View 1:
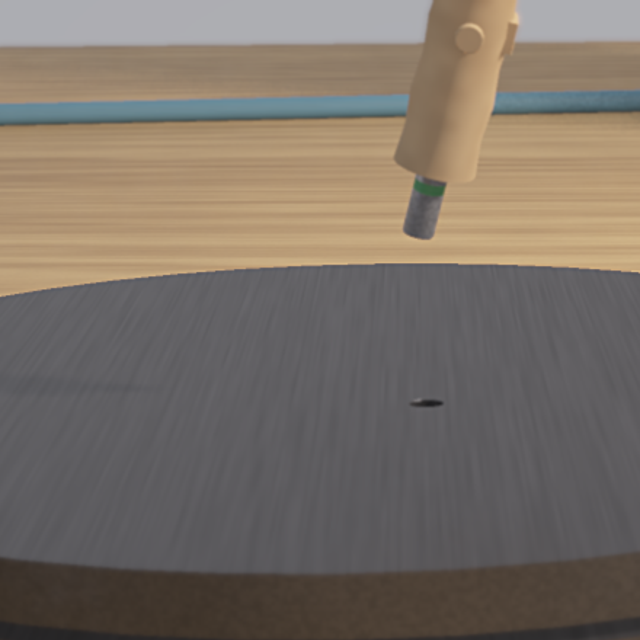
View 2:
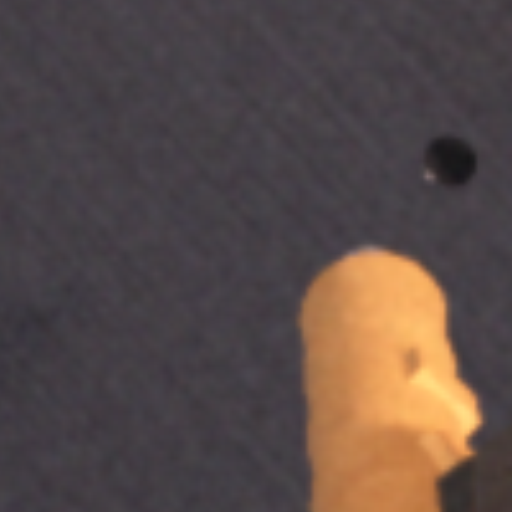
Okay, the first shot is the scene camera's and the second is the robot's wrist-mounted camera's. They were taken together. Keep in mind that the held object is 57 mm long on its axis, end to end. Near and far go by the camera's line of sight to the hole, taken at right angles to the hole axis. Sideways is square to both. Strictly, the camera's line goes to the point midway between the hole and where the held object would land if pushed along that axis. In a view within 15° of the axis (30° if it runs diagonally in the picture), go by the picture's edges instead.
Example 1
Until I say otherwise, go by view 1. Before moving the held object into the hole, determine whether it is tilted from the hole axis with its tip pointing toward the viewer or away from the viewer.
Away
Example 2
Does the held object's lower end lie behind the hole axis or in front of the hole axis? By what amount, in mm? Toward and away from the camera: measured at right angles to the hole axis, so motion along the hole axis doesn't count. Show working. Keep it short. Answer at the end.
View 1: tip at [417, 233], hole at [426, 403]
View 2: tip at [367, 270], hole at [449, 162]
Let g be the gap along the axis, d the offset away from view 1's camera, and s the offset to the right in view 1
s ≈ -0.6 mm
In view 1 it looks 18.4 mm out along the axis: 0.97 g + 0.24 d = 18.4
In view 2 it looks -1.1 mm across the axis (right is positive): -0.94 d + 0.34 s = -1.1
Solving: g = 18.7 mm, d = 1.0 mm
Answer: 1.0 mm behind
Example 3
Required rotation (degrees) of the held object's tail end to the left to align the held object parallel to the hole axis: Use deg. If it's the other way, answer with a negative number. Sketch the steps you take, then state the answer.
Tip at [417, 233]
20 mm back along its center line: [461, 59]
If it were straight, that would be at [414, 48]
The difference has a component of 46.3 px to the right
At about 9.42 px/mm, that's 46.3 / 9.42 = 4.9 mm
Its tail end leans asin(4.9 / 20) = 14° that way, so its tip points to the left
Answer: 14
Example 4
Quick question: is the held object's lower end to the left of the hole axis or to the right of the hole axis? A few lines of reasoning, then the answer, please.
Tip at [417, 233], hole at [426, 403]
Gap along the axis ≈ 18.7 mm
Pushed straight in, it lands at [420, 401]
Its miss has a component of 5.5 px to the left
Scale that way ≈ 9.05 px/mm
Offset = 5.5 / 9.05 = 0.6 mm
Answer: Left
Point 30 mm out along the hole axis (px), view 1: [421, 131]
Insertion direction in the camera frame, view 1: [0.02, 0.97, 0.24]
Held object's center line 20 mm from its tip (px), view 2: [383, 407]
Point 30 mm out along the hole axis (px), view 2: [339, 355]
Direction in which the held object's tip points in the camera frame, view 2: [-0.03, -0.28, 0.96]
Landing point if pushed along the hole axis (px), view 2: [433, 156]
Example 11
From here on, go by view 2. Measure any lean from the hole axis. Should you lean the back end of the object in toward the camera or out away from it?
away
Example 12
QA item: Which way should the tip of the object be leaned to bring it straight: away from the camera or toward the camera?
The tip should be leaned 10° toward the camera.
